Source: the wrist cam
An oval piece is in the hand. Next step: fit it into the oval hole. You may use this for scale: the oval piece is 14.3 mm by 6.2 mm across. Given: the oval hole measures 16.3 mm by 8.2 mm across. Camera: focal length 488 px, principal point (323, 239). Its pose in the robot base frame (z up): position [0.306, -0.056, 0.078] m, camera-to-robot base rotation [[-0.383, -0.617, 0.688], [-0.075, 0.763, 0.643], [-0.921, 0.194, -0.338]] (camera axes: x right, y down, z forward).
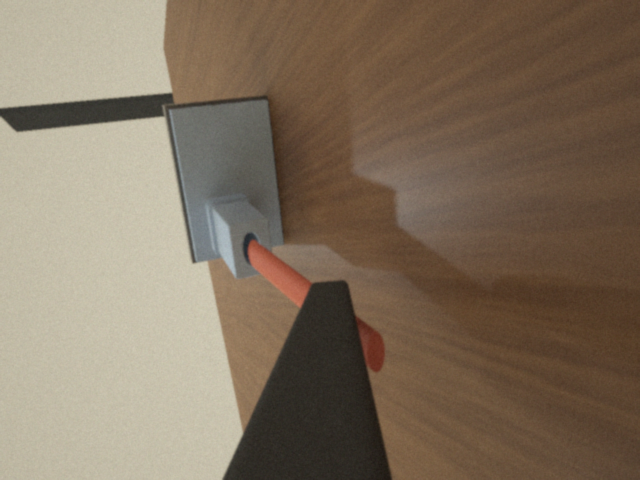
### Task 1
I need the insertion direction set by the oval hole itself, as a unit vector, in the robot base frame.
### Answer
[0.92, 0.38, 0.00]
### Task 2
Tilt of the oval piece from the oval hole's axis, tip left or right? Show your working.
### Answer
Tip at (255, 254)
50 mm back along its center line: (306, 295)
If it were straight, that would be at (291, 296)
The difference has a component of 15.7 px right
At about 2.62 px/mm, that's 15.7 / 2.62 = 6.0 mm
Its rear end leans asin(6.0 / 50) = 7° that way, so its tip points left
=> Left
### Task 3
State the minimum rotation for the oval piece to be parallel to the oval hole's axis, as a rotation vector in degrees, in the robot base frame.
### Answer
[-3, 6, 2]
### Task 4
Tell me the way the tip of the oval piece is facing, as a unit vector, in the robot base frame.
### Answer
[0.93, 0.36, 0.12]
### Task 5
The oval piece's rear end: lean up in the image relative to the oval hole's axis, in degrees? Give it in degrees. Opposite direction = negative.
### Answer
-1
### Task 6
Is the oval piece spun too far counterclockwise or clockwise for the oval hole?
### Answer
Counterclockwise
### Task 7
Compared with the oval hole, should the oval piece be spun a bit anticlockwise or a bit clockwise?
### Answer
clockwise
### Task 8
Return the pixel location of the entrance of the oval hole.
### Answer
(252, 249)
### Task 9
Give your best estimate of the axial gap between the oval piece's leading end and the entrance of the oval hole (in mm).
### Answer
8.8 mm
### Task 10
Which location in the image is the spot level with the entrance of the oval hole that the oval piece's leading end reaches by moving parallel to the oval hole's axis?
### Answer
(250, 248)
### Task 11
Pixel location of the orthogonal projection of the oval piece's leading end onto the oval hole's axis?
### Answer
(257, 254)
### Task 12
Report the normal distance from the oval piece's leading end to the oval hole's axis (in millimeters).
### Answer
0.8 mm
